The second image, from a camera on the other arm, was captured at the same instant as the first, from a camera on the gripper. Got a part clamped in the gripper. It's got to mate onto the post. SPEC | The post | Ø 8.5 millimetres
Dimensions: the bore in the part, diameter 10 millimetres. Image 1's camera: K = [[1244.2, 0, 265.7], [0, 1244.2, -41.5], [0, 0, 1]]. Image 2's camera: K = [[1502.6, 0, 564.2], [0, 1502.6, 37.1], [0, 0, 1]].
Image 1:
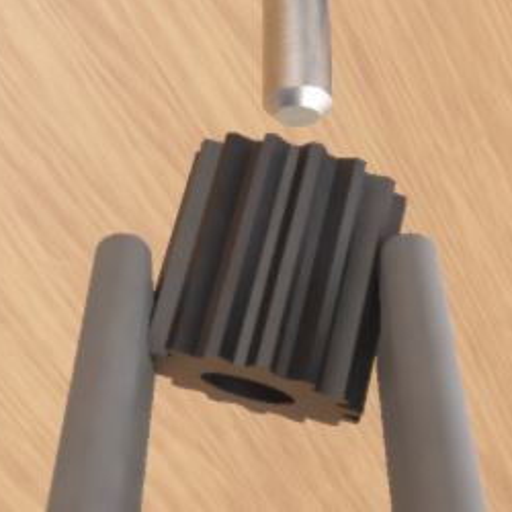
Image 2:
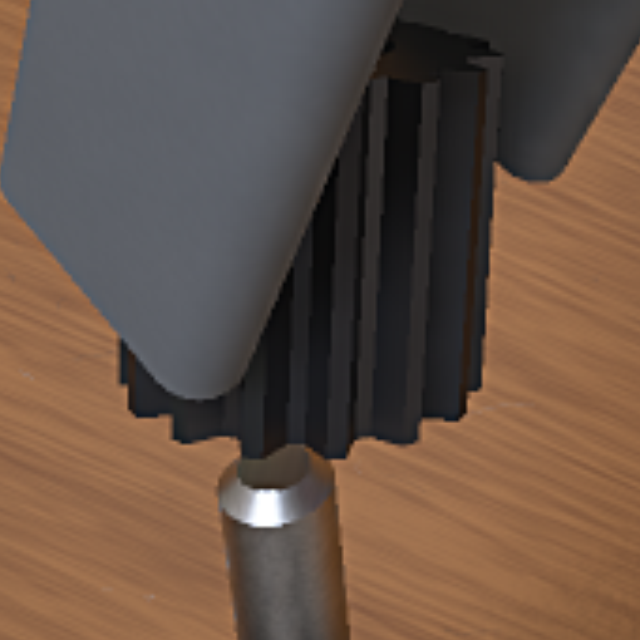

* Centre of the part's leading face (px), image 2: [304, 375]
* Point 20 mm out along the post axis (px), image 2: [247, 235]
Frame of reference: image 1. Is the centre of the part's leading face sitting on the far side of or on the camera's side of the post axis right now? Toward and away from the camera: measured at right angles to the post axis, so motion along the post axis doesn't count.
Camera's side
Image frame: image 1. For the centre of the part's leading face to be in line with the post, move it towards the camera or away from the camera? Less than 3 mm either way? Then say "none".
Away
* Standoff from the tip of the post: 10.6 mm
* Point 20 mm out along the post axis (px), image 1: [300, 277]
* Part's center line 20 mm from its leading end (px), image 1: [255, 359]
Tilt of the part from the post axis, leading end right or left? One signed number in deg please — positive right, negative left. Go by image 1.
14
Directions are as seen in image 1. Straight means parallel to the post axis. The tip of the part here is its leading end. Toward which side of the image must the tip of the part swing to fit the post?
Left
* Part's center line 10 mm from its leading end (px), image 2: [309, 234]
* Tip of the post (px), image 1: [297, 116]
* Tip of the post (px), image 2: [274, 465]
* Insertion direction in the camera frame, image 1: [0.00, -0.80, 0.60]
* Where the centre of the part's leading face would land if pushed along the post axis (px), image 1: [298, 97]
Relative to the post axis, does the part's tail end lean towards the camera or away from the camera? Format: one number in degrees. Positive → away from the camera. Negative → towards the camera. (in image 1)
6
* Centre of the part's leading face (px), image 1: [300, 179]
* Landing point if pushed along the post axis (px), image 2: [316, 494]
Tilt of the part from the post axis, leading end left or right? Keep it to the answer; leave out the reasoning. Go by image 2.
Left
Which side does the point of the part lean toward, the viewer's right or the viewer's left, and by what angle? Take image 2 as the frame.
The viewer's left, 8°
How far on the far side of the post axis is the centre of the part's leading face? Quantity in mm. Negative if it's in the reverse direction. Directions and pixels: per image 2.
-3.6
